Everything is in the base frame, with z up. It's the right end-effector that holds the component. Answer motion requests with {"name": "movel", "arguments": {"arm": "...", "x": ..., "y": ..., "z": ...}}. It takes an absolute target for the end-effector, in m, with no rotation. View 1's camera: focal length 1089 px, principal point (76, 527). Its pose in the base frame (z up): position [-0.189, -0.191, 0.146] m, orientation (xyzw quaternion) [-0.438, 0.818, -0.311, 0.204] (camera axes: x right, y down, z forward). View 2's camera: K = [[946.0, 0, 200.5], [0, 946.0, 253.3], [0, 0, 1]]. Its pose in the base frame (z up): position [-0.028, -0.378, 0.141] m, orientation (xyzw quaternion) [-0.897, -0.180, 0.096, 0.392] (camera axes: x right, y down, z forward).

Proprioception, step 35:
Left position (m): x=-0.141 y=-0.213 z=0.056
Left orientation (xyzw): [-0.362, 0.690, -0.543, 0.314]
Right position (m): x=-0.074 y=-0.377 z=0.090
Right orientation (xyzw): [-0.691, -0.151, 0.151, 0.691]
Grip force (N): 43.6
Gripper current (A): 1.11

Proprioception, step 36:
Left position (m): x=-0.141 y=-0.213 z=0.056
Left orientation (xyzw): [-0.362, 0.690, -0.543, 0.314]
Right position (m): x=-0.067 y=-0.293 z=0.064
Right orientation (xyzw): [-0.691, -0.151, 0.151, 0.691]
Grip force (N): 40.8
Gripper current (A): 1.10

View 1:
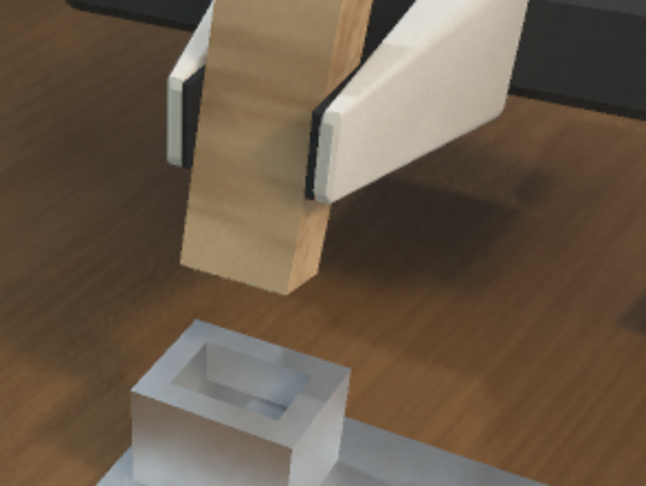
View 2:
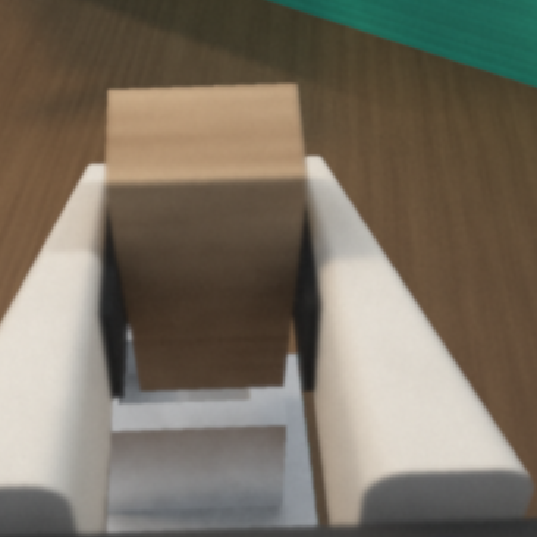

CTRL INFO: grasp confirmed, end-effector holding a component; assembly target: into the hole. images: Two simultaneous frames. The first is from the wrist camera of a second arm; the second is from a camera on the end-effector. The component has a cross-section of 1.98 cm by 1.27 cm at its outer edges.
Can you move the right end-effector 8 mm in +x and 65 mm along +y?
{"name": "movel", "arguments": {"arm": "right", "x": -0.059, "y": -0.228, "z": 0.064}}
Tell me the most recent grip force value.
40.8 N
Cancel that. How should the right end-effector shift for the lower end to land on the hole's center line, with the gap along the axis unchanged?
{"name": "movel", "arguments": {"arm": "right", "x": -0.075, "y": -0.286, "z": 0.064}}
